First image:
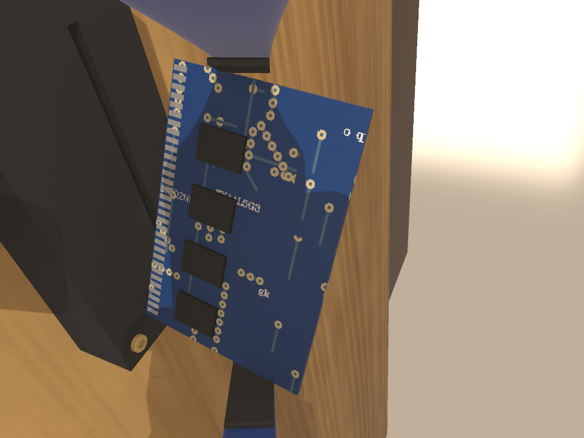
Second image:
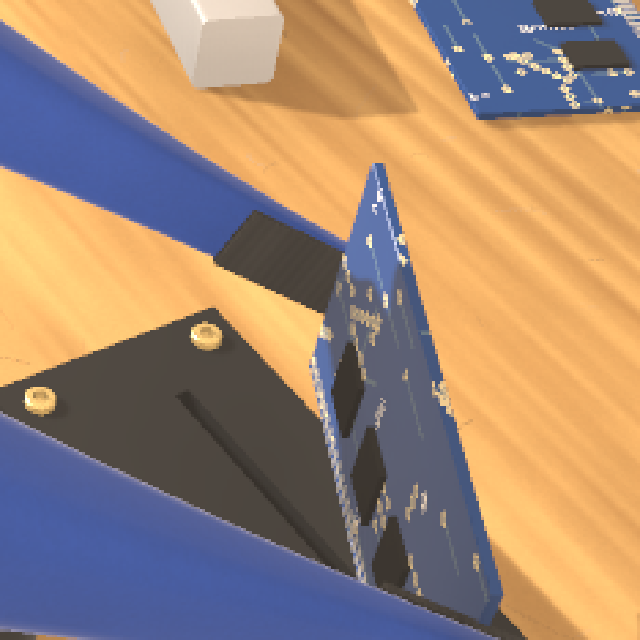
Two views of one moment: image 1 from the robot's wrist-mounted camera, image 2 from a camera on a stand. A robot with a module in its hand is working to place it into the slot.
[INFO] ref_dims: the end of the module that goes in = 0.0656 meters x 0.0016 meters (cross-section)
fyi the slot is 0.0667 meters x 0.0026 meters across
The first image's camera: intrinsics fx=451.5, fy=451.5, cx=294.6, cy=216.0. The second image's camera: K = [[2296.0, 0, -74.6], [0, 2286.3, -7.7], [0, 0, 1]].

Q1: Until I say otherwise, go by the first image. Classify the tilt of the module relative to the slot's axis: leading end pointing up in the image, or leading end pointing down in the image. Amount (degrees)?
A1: 8° up
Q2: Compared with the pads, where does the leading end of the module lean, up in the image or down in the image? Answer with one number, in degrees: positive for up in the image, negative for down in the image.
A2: 13
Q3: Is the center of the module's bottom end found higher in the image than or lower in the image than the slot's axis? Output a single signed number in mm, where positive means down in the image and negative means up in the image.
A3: 6
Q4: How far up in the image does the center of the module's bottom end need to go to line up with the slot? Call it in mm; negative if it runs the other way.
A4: 6
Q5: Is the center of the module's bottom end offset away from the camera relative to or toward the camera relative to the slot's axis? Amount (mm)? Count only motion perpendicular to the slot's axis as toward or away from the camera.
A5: 5 mm away
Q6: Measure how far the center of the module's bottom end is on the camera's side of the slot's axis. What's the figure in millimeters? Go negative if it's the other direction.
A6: -5
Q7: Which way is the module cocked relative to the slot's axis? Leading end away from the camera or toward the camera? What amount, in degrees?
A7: 2° toward
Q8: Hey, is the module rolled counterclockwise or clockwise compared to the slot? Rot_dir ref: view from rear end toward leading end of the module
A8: Clockwise
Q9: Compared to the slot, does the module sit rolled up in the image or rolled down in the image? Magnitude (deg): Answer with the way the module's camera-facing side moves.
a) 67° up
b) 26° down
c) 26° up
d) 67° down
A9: c
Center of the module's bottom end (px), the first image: [160, 198]
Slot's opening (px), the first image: [133, 169]
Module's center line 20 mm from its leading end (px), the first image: [227, 226]
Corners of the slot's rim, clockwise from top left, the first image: [67, 27], [77, 22], [177, 262], [171, 269]
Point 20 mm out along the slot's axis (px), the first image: [202, 181]
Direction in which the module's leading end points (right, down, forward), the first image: [-0.87, -0.33, 0.36]
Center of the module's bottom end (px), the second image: [358, 559]
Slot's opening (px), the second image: [318, 545]
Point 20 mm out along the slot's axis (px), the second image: [342, 447]
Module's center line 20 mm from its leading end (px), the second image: [389, 478]
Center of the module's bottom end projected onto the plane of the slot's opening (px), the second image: [352, 583]
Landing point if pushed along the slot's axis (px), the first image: [144, 195]
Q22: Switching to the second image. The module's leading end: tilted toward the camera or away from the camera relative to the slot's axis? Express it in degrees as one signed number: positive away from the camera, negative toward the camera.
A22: 8
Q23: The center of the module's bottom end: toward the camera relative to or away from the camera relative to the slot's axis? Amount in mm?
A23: 5 mm toward
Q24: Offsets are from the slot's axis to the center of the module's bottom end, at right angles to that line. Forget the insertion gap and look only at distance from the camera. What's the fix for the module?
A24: Move it away from the camera.
